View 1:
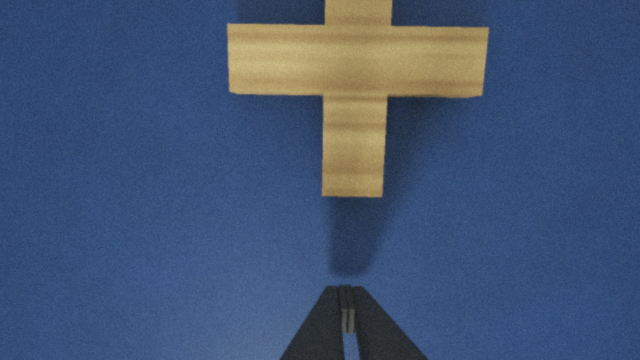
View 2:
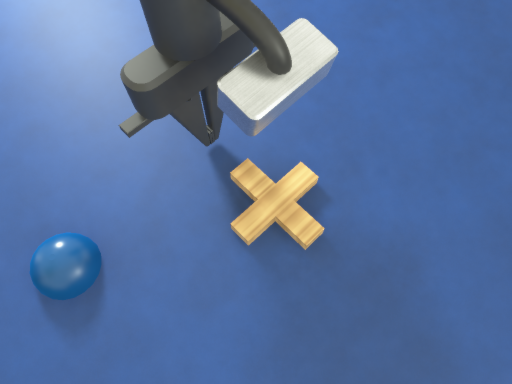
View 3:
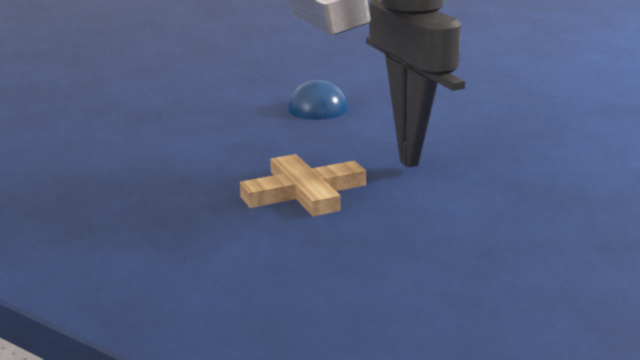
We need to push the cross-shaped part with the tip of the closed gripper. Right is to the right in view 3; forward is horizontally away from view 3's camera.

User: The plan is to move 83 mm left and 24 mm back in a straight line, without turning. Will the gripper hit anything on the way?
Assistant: Yes
